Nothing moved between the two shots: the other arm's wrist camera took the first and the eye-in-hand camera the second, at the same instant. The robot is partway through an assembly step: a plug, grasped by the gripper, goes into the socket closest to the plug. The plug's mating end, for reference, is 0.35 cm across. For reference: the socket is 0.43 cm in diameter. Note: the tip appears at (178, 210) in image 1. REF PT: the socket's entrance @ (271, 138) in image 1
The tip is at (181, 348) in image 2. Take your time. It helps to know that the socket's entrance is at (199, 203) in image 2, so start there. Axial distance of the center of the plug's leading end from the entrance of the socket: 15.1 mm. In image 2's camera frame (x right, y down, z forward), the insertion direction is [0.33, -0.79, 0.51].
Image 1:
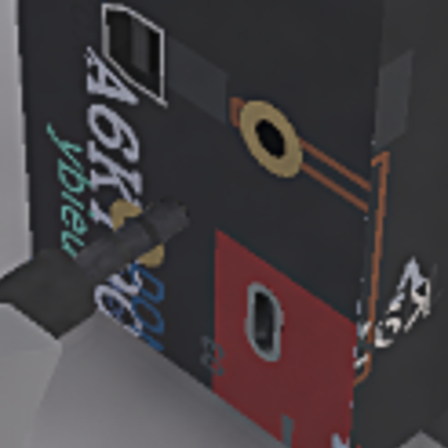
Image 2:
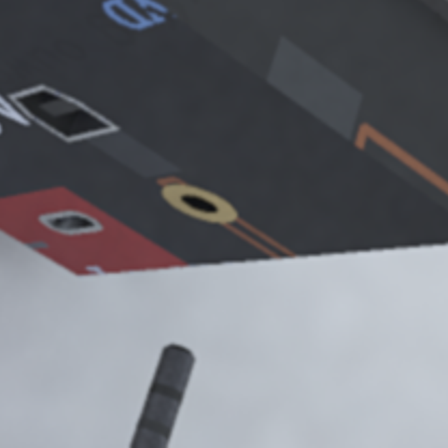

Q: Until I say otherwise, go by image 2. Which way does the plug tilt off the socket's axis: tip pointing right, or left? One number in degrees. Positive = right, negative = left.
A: 0
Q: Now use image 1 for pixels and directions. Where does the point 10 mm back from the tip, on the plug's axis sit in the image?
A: (100, 261)
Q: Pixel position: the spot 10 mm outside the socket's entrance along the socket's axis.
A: (198, 186)
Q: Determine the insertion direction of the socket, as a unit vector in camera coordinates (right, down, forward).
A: [0.70, -0.51, 0.51]
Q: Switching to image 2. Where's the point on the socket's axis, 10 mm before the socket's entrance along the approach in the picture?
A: (169, 291)
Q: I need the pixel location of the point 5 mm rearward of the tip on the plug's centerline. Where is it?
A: (164, 397)
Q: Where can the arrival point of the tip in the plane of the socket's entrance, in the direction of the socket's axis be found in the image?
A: (226, 212)
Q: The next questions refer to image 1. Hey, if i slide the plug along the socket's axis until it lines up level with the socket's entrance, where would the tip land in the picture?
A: (289, 136)
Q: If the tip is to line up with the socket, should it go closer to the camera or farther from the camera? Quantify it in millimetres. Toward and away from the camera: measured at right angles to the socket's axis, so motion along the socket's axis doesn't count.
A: 2.9 mm farther
